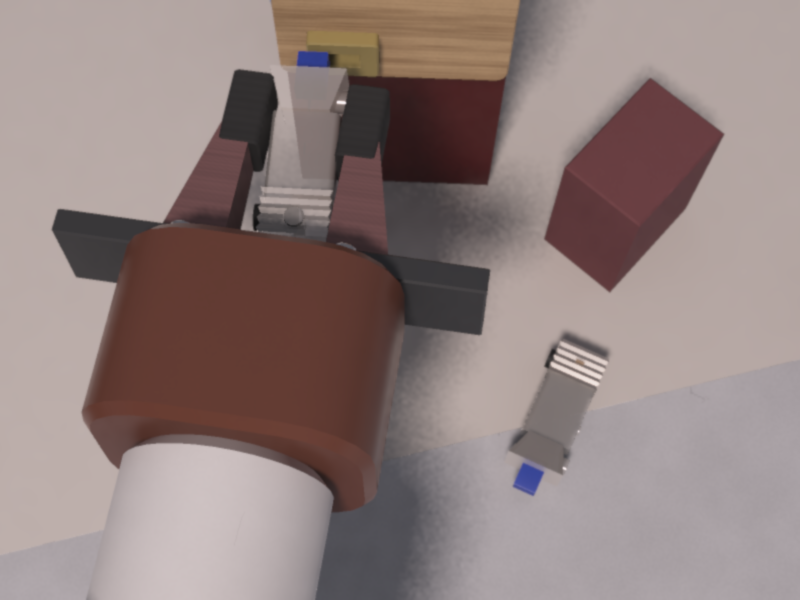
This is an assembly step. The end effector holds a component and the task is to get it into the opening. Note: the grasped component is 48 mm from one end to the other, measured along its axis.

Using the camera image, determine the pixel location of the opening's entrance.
[342, 61]
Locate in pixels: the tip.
[314, 56]
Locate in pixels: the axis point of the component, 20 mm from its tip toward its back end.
[306, 131]
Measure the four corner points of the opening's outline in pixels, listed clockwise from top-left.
[325, 54], [359, 55], [359, 67], [326, 66]
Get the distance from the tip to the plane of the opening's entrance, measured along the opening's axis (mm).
2.0 mm
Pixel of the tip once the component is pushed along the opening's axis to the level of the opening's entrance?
[314, 49]
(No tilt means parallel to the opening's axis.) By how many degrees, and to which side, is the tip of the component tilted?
2° to the right
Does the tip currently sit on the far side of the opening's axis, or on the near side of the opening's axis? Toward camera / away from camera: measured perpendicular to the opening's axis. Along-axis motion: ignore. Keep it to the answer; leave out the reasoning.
near side
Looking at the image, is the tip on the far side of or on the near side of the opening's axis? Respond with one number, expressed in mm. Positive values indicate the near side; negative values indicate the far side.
4.6
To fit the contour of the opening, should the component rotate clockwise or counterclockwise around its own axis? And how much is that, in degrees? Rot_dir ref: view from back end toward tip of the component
clockwise, 2 degrees
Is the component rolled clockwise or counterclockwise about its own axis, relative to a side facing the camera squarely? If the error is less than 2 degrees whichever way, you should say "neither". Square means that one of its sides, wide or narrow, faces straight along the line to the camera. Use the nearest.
counterclockwise
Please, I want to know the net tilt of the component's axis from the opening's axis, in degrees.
2 degrees
